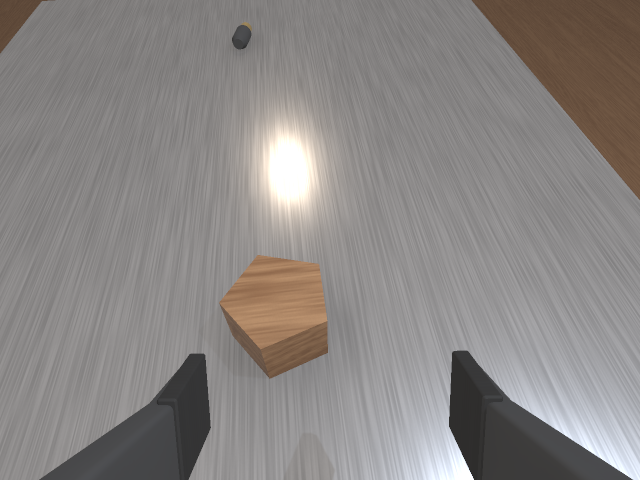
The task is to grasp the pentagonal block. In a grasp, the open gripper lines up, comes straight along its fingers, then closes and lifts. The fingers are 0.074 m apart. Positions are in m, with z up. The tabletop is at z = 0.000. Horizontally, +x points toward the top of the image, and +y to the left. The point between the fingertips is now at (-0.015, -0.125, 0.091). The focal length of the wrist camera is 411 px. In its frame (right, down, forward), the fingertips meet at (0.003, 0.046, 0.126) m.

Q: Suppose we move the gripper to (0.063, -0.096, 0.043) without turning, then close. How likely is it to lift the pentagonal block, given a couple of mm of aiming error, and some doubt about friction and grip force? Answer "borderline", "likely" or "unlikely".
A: borderline

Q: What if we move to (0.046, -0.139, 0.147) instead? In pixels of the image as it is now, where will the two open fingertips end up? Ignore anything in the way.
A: (248, 119) and (499, 114)

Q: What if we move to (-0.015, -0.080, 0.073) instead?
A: (91, 410) and (306, 408)
